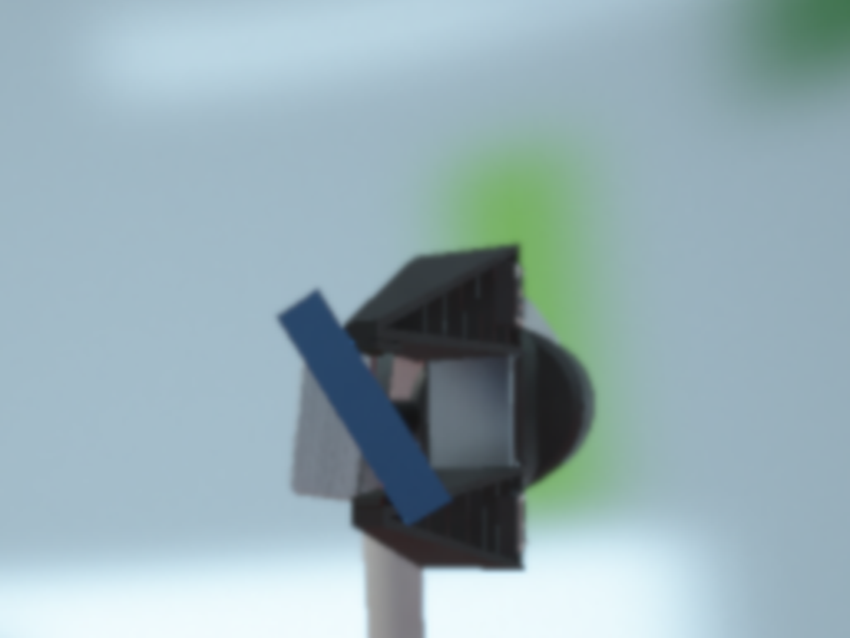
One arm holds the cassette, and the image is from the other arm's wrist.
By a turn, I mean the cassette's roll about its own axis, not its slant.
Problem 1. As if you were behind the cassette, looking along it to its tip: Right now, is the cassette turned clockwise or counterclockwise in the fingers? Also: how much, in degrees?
30° clockwise
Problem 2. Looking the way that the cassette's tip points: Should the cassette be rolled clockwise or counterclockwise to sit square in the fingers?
counterclockwise
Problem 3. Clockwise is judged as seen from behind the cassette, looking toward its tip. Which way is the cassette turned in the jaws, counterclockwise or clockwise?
clockwise
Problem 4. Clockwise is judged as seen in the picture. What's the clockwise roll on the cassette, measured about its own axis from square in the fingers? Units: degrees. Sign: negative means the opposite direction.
-30
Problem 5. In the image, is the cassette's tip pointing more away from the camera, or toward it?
toward
